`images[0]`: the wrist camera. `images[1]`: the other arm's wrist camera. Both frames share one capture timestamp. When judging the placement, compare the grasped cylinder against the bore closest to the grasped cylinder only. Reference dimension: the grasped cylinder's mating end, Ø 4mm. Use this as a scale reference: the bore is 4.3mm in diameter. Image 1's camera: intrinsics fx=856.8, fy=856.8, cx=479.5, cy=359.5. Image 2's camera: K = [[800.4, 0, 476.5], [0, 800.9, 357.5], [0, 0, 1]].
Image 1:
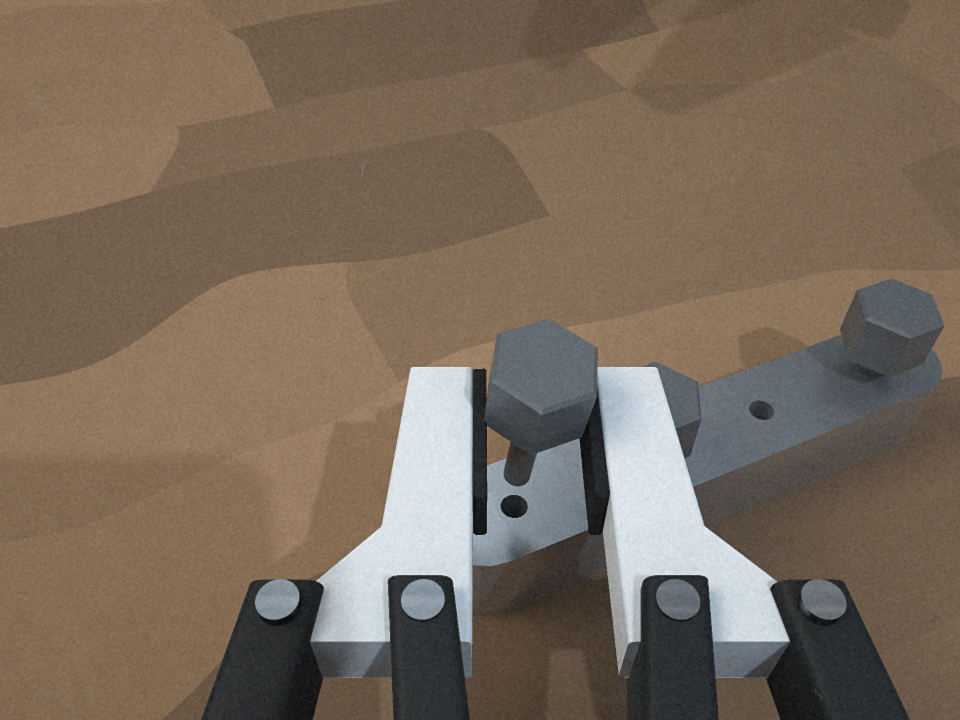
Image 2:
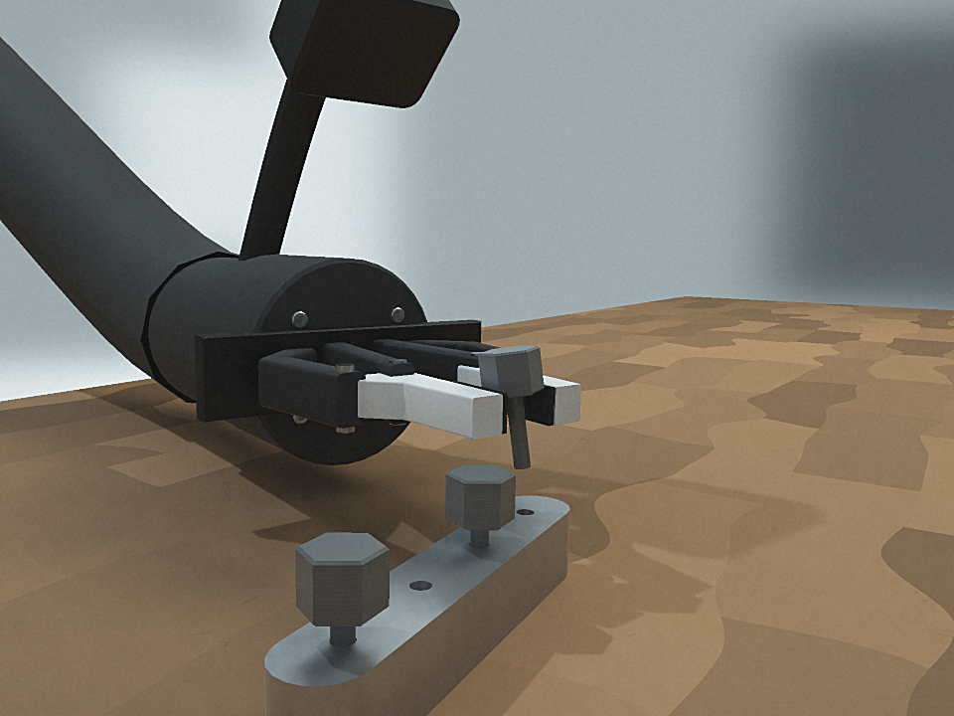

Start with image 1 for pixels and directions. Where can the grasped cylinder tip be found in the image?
[516, 474]

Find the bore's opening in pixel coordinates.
[514, 506]

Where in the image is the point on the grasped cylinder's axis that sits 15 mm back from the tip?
[531, 420]

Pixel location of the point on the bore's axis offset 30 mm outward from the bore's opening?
[520, 380]

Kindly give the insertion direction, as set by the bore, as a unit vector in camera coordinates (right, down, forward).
[0.00, 0.68, 0.74]

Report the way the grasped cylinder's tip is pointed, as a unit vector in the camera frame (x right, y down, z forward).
[-0.09, 0.59, 0.80]

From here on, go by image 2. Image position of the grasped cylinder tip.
[522, 467]

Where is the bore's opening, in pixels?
[525, 512]

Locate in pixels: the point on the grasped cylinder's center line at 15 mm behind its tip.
[515, 405]

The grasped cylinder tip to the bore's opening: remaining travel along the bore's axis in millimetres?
11 mm

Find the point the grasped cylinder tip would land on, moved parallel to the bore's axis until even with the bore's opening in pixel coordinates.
[521, 510]

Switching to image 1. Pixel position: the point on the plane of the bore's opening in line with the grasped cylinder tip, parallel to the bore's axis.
[514, 513]

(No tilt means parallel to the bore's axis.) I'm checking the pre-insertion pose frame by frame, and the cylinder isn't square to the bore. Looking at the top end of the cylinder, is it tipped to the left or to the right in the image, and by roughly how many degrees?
To the right, about 5.7°

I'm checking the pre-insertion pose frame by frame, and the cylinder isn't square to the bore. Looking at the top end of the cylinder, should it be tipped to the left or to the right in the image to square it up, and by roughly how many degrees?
To the left, about 5.7°

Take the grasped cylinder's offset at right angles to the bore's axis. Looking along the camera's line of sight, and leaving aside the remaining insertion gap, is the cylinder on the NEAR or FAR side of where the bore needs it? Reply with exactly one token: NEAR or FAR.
NEAR

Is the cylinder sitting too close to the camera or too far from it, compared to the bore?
Too close

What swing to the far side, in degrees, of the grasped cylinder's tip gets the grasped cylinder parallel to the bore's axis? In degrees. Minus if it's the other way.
-6.1

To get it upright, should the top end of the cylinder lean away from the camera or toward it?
away

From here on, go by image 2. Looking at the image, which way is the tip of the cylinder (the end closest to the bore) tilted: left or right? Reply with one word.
right

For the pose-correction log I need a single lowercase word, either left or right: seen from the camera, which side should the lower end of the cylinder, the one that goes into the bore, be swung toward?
left
